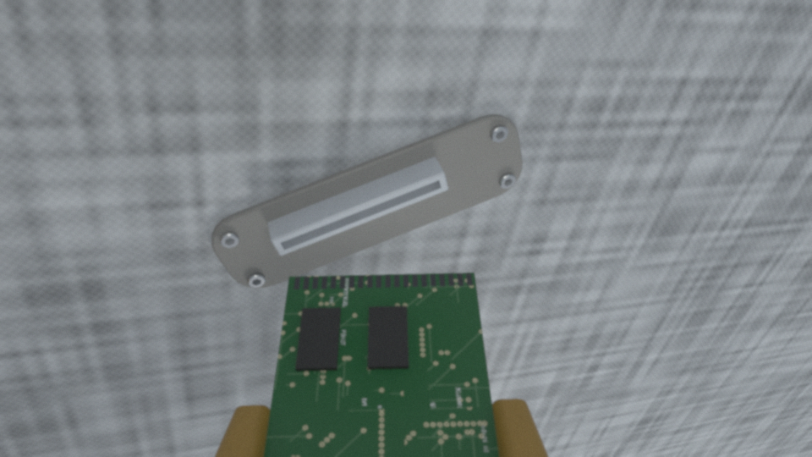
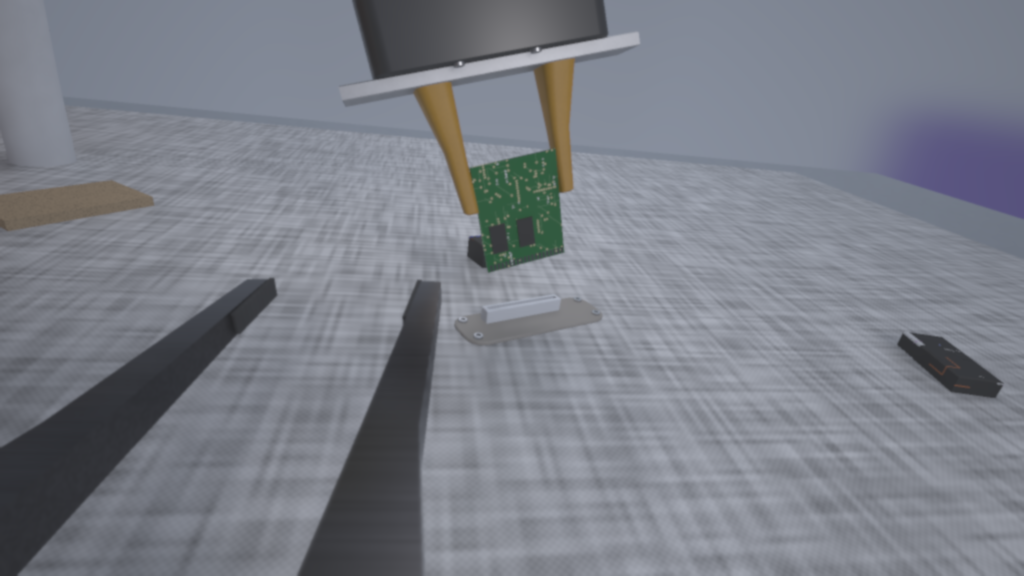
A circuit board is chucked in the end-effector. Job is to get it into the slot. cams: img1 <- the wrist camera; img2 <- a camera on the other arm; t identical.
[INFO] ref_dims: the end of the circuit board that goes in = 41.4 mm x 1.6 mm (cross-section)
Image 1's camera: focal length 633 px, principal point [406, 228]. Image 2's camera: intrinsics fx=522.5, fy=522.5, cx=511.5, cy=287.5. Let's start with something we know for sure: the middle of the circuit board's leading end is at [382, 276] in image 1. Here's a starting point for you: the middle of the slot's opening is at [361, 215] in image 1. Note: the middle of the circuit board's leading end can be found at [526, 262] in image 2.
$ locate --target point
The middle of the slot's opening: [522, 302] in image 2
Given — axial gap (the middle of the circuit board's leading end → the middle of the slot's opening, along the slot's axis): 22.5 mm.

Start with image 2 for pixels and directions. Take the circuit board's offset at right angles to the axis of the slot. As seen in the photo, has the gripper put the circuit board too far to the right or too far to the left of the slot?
It has put it too far to the left.
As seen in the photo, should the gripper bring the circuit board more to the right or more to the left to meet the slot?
It should bring it more to the right.
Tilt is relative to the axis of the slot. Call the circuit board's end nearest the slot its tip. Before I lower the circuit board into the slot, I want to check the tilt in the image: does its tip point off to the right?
Yes
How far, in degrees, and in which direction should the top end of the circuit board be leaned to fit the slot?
13° to the right
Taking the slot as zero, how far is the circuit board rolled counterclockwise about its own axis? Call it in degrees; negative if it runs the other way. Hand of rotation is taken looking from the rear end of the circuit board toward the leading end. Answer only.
-14
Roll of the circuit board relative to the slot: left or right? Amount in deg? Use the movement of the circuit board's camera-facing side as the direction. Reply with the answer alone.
left, 14°
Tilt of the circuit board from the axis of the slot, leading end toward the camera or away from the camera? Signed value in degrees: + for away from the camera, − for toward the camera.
8
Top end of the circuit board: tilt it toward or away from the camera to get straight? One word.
away
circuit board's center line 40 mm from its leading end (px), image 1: [381, 444]
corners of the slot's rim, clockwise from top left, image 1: [280, 242], [439, 180], [441, 188], [284, 250]
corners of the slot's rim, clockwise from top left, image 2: [486, 307], [553, 295], [556, 297], [489, 309]
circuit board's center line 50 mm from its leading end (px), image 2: [514, 168]
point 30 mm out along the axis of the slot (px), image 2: [530, 249]
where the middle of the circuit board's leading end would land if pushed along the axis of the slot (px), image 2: [521, 301]
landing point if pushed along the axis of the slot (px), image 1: [358, 212]
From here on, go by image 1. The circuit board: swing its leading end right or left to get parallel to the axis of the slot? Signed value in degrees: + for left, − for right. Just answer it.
15
